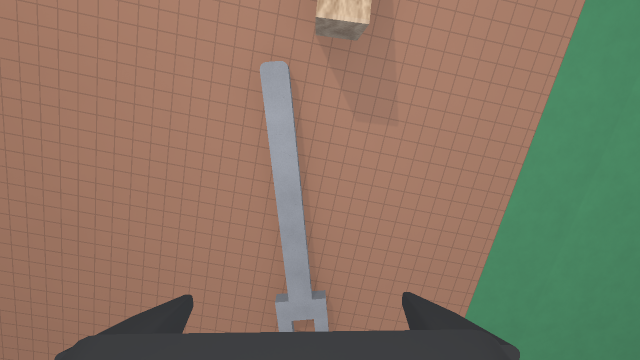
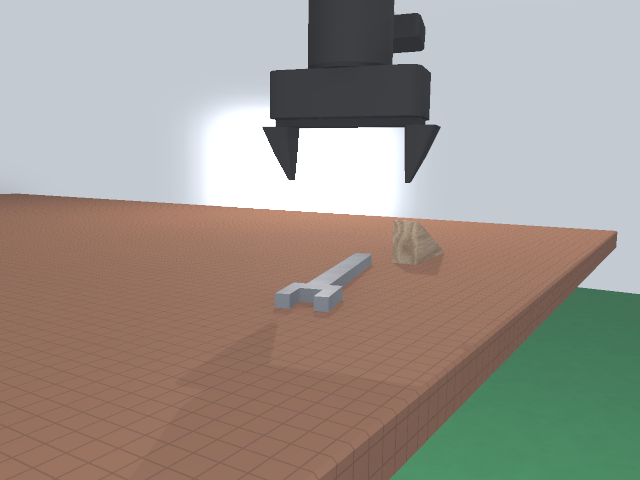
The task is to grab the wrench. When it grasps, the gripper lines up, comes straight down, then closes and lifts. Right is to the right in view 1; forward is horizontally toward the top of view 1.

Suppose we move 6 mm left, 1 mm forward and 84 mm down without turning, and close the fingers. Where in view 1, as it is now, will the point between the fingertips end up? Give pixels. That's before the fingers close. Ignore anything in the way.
(295, 226)

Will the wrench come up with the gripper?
Yes

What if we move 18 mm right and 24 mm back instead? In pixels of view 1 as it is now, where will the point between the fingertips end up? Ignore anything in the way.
(334, 340)

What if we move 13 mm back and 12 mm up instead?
(298, 340)

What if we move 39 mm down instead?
(301, 257)

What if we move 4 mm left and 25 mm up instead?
(283, 340)

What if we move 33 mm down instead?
(301, 263)
